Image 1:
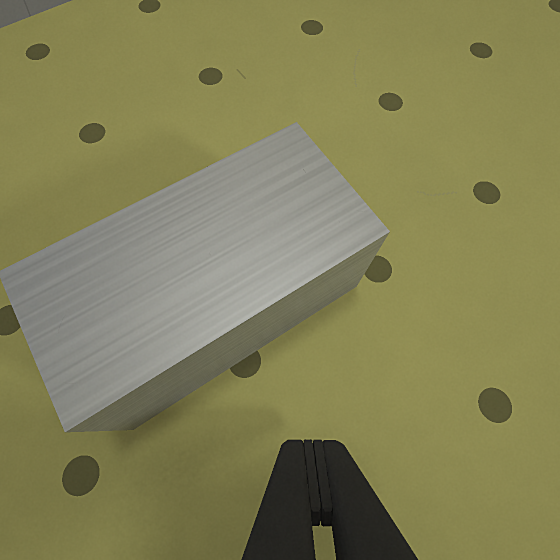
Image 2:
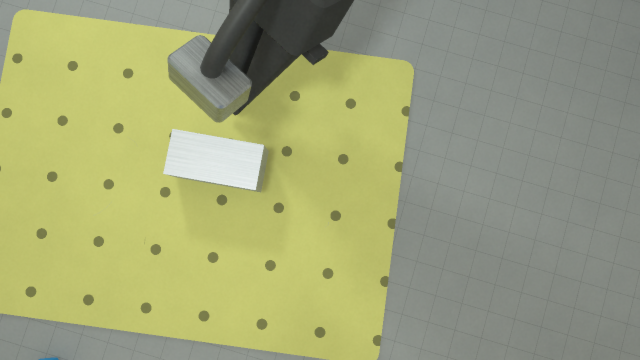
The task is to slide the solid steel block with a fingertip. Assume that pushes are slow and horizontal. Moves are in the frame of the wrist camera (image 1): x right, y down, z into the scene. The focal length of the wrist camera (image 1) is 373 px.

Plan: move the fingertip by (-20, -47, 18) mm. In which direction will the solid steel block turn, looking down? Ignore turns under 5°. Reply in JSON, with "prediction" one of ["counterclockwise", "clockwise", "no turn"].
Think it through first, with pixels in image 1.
The push goes from (312, 446) to (237, 261).
In image 1, it goes mostly up.
The center of mass is at (212, 280). Projected to the push's height, it's at (215, 288).
The push's line passes right of the center of mass.
Pushing up, right of the center of mass, turns it counterclockwise.
Answer: {"prediction": "counterclockwise"}
